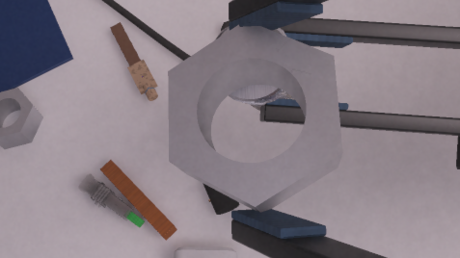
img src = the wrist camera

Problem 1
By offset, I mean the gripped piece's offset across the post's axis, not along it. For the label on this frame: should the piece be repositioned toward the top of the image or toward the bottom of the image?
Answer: Top

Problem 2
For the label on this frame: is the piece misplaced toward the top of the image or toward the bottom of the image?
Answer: Bottom

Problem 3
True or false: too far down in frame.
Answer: True

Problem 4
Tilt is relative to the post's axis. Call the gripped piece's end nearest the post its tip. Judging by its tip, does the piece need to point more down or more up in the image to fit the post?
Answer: up

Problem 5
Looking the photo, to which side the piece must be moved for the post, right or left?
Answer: Left

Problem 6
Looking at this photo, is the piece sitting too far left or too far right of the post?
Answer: It's sitting too far right.

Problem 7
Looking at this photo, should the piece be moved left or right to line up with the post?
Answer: It should be moved left.
